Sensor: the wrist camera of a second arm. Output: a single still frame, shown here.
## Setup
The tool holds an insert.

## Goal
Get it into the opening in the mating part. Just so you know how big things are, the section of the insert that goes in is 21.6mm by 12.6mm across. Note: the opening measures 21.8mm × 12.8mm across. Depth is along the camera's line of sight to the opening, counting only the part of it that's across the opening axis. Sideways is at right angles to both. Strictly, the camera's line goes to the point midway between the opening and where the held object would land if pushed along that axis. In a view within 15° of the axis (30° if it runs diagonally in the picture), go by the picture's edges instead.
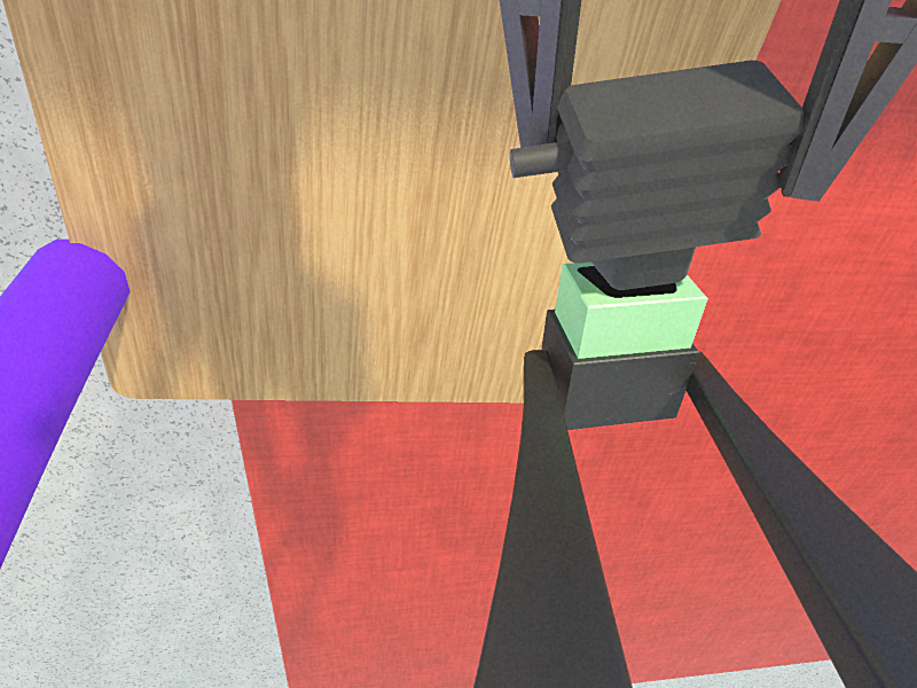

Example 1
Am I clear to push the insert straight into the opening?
No. Tilt the insert's back end 15° away from the camera, pivoting on its tip. Turn it 4° counterclockwise, as seen from its back end. Shift the insert 1 mm left and 2 mm away from the camera. Then push it straight in.
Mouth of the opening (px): (632, 279)
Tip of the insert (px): (641, 265)
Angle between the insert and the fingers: 17°
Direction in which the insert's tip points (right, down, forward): [0.08, 0.61, 0.79]
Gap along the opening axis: 5 mm
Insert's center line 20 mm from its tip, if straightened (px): (664, 173)
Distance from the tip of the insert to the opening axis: 2 mm
